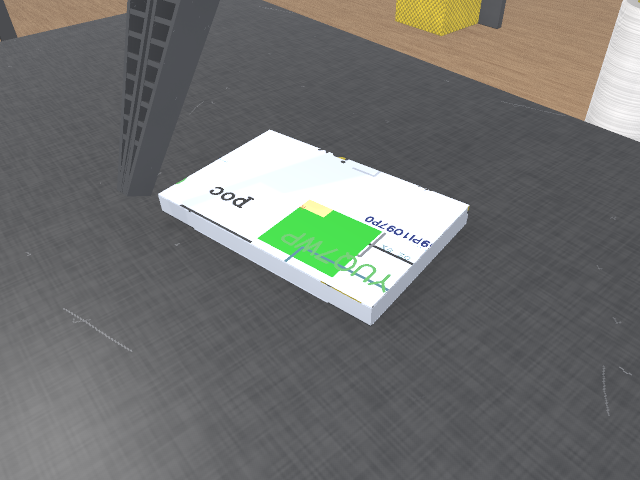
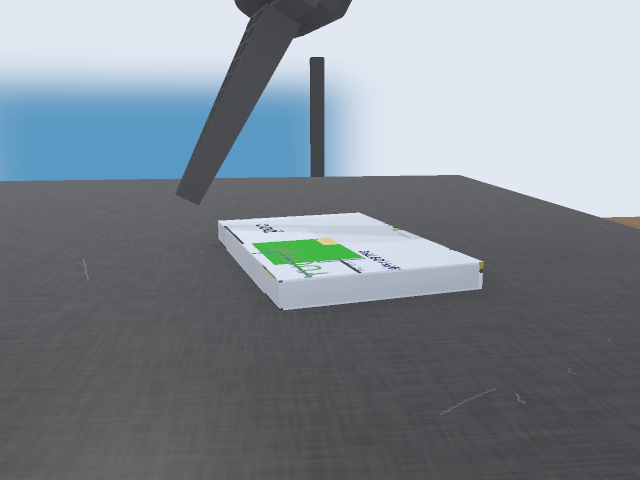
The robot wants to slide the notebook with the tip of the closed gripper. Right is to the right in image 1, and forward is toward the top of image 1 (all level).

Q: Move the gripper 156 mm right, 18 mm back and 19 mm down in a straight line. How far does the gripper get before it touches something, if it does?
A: About 110 mm
